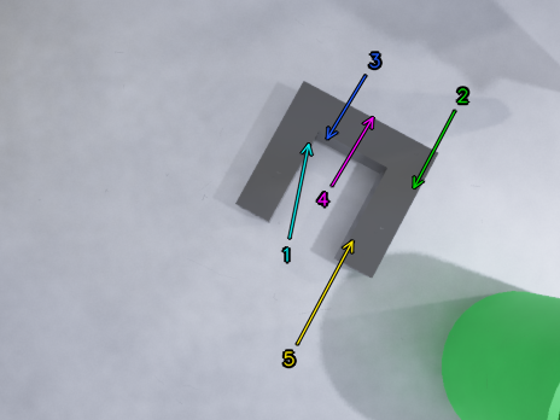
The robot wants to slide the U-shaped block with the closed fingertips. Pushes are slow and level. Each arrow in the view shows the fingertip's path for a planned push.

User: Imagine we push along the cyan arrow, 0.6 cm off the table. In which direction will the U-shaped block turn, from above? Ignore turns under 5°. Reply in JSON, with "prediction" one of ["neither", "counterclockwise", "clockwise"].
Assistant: {"prediction": "clockwise"}
